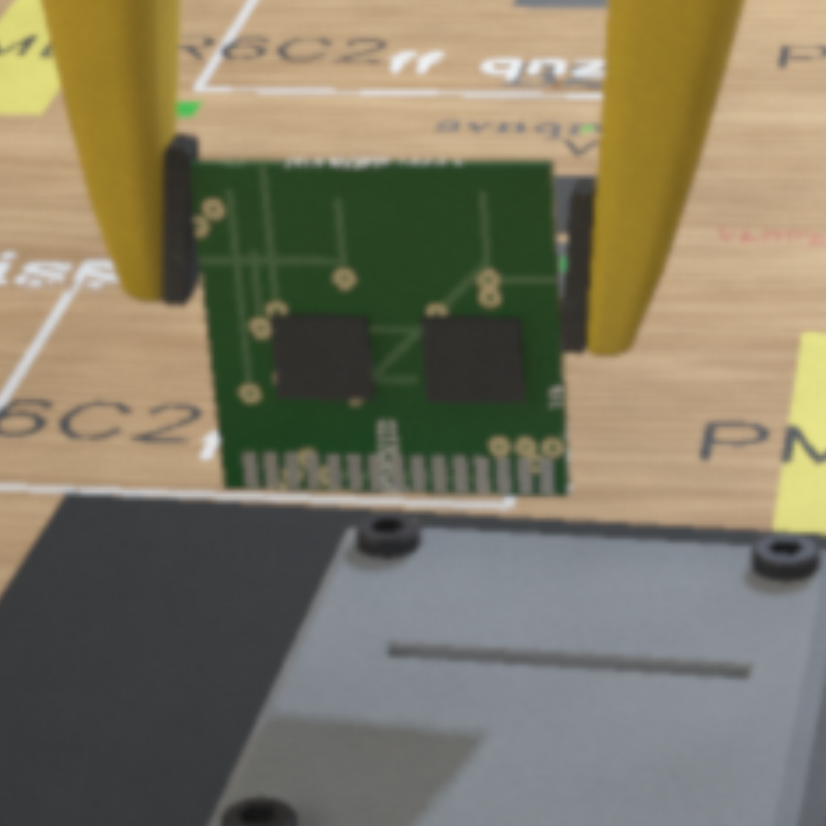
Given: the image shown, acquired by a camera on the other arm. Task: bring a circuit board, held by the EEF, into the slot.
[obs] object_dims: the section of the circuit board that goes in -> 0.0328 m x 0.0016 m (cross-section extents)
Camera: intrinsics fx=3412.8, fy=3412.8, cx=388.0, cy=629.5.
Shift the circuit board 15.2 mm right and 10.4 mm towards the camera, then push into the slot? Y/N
Yes. It's already straight, so go ahead.
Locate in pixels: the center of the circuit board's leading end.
[396, 490]
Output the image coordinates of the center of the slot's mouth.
[566, 659]
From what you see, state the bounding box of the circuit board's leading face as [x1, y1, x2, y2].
[223, 483, 572, 498]
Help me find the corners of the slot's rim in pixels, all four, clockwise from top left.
[391, 643], [750, 665], [747, 677], [386, 654]
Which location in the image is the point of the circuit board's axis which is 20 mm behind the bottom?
[380, 291]
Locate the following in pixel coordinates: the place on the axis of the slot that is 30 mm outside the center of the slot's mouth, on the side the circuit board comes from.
[560, 361]
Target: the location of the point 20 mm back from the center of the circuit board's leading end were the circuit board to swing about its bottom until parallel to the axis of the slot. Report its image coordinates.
[387, 292]
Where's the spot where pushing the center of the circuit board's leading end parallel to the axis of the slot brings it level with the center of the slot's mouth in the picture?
[401, 611]
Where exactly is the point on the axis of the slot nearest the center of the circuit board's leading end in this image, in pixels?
[564, 536]
